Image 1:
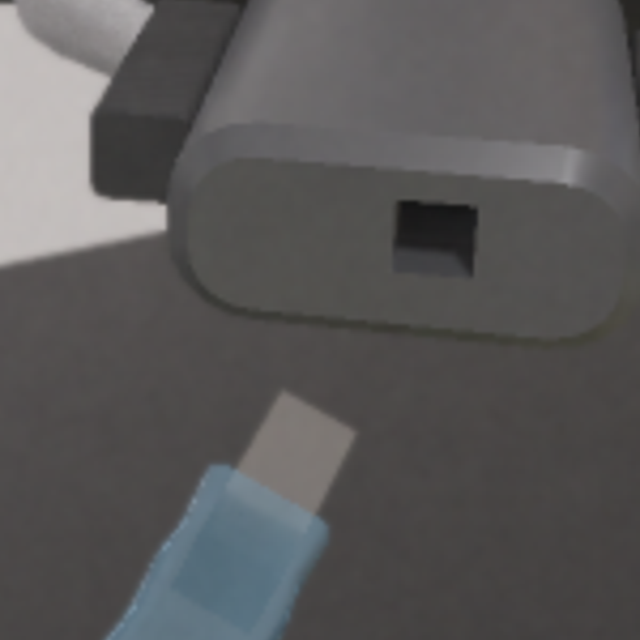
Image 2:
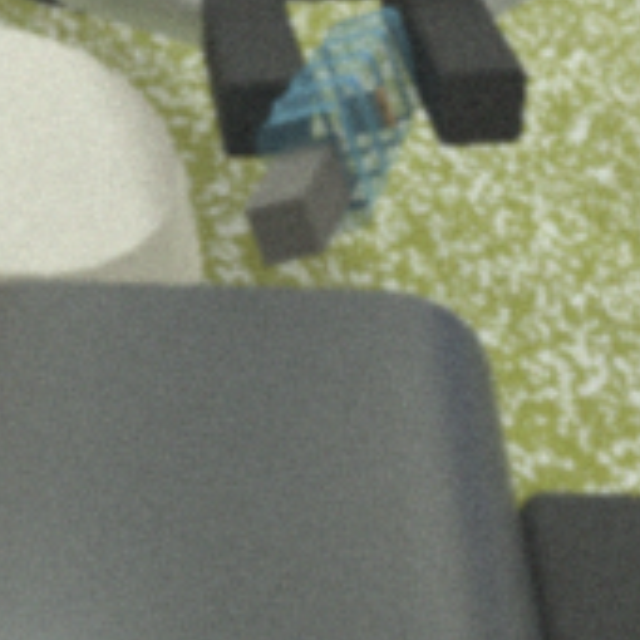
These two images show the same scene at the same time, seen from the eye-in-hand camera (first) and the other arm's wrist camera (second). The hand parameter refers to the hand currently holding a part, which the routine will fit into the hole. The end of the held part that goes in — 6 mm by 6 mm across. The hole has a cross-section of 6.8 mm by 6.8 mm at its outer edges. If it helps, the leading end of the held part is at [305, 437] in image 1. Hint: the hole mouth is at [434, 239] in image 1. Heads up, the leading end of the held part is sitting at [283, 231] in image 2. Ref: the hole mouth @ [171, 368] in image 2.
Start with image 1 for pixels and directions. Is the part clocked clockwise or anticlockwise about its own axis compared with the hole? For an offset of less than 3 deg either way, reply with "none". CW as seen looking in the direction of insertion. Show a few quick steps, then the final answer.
Across its tip, its midline runs from [268, 416] to [341, 458]
Matched to the hole, that would run from [266, 428] to [345, 447]
So it's rolled about 21° clockwise
=> Clockwise
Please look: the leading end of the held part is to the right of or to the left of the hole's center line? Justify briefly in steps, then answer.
Tip at [305, 437], hole at [434, 239]
Gap along the axis ≈ 26.8 mm
Pushed straight in, it lands at [340, 268]
Its miss has a component of 87.5 px to the left
Scale that way ≈ 11.93 px/mm
Offset = 87.5 / 11.93 = 7.3 mm
=> Left
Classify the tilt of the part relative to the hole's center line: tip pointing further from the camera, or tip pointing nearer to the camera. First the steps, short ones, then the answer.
Tip at [305, 437]
10 mm back along its center line: [258, 523]
If it were straight, that would be at [288, 518]
The difference has a component of 13.1 px further from the camera
At about 12.32 px/mm, that's 13.1 / 12.32 = 1.1 mm
Its rear end leans asin(1.1 / 10) = 6° that way, so its tip points nearer to the camera
=> Nearer
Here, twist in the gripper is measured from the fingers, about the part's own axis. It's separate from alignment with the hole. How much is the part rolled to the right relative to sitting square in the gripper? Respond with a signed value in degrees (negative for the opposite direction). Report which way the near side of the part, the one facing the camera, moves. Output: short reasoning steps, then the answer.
Across its tip, its midline runs from [268, 416] to [341, 458]
Square in the fingers, that would run from [266, 427] to [345, 448]
So it's rolled about 19° to the right
=> 19
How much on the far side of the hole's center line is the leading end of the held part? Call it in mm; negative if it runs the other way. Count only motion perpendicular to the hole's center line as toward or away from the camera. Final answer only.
4.2
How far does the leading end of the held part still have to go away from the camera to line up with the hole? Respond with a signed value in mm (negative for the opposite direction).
-4.2
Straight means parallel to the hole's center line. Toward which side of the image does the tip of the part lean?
Right
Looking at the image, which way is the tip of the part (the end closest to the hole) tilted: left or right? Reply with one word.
right
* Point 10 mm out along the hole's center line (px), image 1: [428, 295]
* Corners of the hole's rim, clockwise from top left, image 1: [395, 199], [478, 206], [472, 279], [391, 271]
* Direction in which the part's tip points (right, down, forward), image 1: [0.40, -0.44, 0.81]
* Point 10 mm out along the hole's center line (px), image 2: [183, 294]
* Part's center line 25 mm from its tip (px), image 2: [336, 136]
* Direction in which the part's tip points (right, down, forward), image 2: [-0.23, 0.22, -0.95]
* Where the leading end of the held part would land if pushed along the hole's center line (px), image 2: [275, 413]
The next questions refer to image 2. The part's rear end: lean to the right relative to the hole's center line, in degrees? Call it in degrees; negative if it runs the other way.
12
